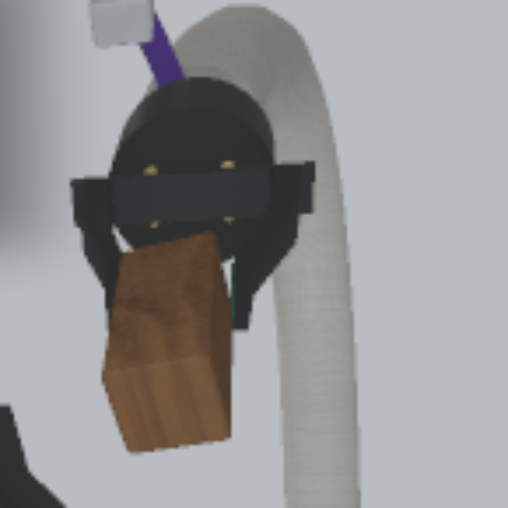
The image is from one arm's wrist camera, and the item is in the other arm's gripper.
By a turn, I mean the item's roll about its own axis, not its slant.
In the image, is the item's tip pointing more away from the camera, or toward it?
Toward

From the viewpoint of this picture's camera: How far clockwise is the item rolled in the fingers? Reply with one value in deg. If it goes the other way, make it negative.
-11

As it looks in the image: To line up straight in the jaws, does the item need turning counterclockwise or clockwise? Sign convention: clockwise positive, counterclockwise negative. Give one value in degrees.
11
